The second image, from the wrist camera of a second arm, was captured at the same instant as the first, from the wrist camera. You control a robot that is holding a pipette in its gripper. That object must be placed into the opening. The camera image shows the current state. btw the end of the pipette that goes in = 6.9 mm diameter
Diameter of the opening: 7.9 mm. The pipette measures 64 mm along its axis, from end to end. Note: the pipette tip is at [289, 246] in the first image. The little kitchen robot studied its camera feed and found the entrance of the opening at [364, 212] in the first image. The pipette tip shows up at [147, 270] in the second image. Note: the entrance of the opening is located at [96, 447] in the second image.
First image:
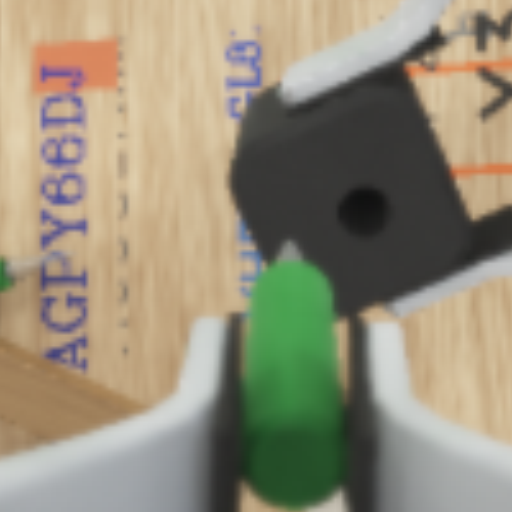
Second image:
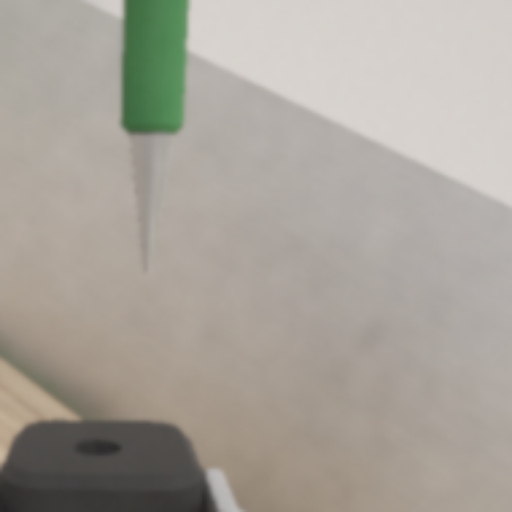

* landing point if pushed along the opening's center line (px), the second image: [141, 432]
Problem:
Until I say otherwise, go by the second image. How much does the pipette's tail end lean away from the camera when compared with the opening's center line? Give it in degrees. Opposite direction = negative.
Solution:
-1
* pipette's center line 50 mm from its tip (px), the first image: [293, 401]
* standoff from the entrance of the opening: 27.4 mm
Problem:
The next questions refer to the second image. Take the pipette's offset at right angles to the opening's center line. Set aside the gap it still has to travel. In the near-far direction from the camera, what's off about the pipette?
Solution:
It's too far from the camera.
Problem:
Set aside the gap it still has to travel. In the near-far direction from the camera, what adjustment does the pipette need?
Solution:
Move it nearer the camera.
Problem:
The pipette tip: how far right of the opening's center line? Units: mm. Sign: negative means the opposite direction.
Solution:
7.5
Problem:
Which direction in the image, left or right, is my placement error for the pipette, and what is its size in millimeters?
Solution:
Right, 7.5 mm
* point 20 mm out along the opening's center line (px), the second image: [98, 324]
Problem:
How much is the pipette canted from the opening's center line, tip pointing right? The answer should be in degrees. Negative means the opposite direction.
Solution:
0
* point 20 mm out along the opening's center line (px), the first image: [370, 253]
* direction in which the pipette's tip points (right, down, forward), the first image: [0.00, -0.33, 0.94]
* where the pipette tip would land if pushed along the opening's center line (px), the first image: [291, 190]
